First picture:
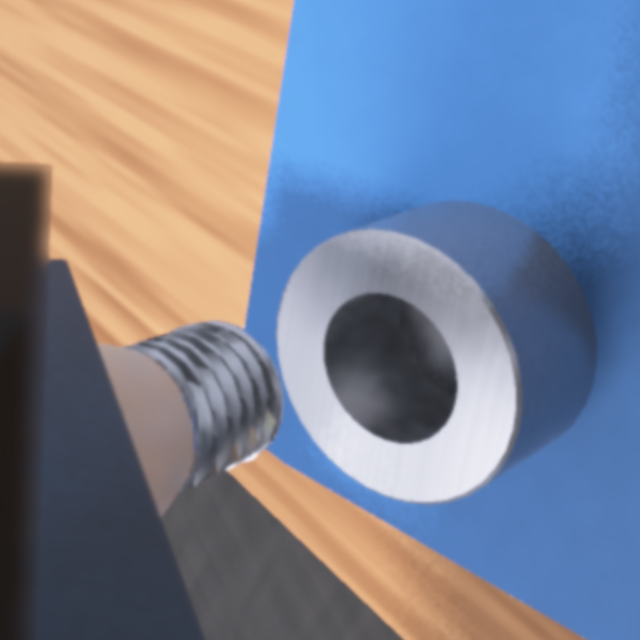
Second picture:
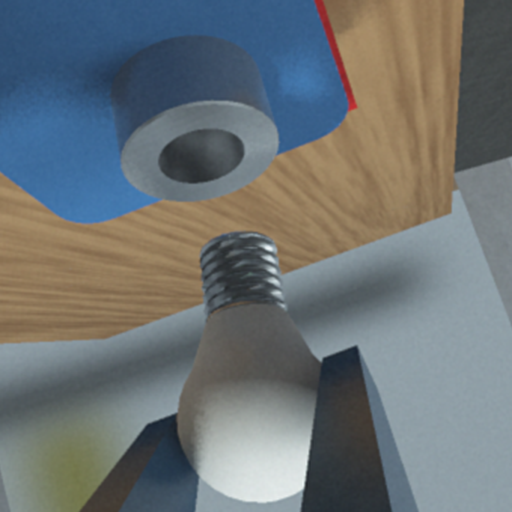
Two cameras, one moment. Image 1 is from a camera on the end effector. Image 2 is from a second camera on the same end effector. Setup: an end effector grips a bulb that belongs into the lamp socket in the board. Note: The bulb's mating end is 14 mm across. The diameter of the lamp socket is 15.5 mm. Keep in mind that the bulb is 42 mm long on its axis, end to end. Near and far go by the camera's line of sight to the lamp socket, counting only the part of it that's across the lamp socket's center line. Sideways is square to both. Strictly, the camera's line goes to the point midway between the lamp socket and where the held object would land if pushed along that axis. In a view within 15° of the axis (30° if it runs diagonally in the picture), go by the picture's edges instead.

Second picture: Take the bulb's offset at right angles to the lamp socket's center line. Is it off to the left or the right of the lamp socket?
right
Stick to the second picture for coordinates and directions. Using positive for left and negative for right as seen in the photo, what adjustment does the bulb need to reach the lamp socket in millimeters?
+2 mm
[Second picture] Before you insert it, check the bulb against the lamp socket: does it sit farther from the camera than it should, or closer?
Farther
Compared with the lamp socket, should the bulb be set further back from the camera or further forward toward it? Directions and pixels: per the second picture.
Further forward
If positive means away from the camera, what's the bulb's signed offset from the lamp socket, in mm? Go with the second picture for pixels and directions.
+7 mm
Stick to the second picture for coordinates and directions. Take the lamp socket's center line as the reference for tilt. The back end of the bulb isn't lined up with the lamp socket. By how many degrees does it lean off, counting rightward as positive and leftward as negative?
-5°
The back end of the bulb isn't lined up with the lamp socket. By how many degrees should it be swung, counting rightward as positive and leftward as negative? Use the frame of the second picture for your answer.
+5°
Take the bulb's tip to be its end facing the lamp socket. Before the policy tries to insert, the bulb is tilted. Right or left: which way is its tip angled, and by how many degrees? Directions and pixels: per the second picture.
Right, 5 degrees
